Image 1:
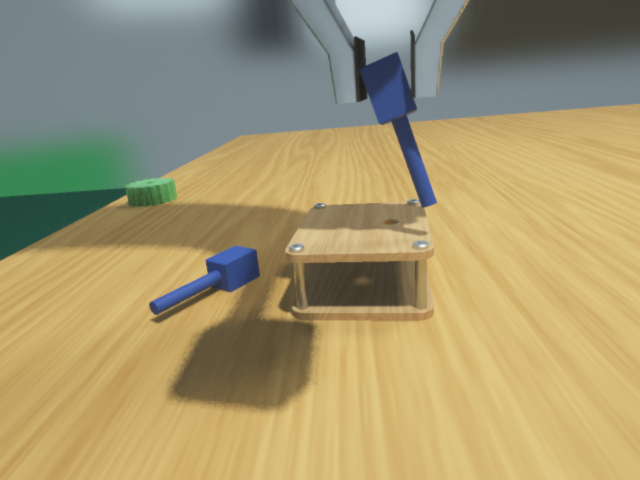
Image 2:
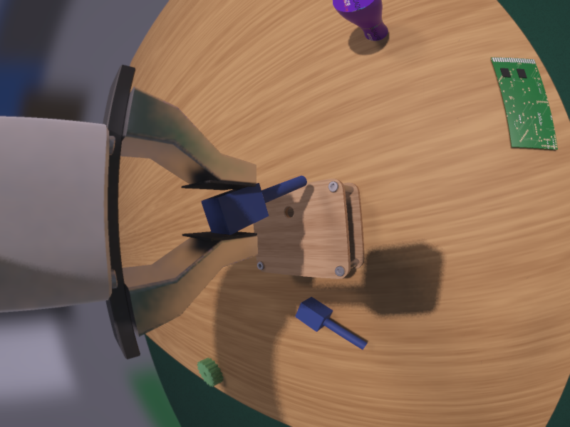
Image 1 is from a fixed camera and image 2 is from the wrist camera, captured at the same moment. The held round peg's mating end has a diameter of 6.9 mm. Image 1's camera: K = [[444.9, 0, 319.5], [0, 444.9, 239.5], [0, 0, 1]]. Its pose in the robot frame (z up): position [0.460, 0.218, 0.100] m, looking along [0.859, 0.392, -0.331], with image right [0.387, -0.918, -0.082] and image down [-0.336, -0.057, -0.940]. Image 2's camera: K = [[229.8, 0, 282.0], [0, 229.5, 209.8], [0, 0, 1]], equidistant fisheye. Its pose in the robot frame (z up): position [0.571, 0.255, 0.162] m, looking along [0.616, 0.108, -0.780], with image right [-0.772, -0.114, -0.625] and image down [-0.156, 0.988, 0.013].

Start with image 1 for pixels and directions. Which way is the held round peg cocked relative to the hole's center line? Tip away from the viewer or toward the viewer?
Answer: toward
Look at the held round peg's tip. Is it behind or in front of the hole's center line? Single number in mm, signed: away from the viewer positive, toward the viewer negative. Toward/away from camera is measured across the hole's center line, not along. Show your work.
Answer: Image 1: tip at (429, 204), hole at (390, 221)
Image 2: tip at (302, 181), hole at (288, 212)
Let g be the gap along the axis, d the offset away from image 1's camera, and s the offset to the right in image 1
s ≈ 18.1 mm
In image 1 it looks 6.6 mm out along the axis: 0.95 g + 0.3 d - 0.01 s = 6.6
In image 2 it looks -8.9 mm out along the axis: 0.6 g + 0.8 d + 0.02 s = -8.9
Solving: g = 14.1 mm, d = -22.2 mm
Answer: -22.2
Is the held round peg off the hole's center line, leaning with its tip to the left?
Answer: no
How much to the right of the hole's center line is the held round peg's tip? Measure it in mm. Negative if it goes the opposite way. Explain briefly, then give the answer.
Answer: Tip at (429, 204), hole at (390, 221)
Gap along the axis ≈ 14.3 mm
Pushed straight in, it lands at (429, 235)
Its miss has a component of 39.0 px to the right
Scale that way ≈ 2.16 px/mm
Offset = 39.0 / 2.16 = 18.1 mm
Answer: 18.1
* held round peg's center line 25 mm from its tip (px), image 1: (410, 150)
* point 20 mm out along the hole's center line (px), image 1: (388, 182)
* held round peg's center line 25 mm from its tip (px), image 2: (274, 192)
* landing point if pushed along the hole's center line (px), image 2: (314, 183)
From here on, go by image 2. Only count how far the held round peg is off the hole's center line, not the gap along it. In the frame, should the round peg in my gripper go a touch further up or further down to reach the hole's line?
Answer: down
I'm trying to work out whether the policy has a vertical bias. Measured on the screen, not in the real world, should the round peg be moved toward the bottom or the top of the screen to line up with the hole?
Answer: Bottom
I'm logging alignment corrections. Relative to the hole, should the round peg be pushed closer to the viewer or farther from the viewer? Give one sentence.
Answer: It should be pushed farther from the viewer.
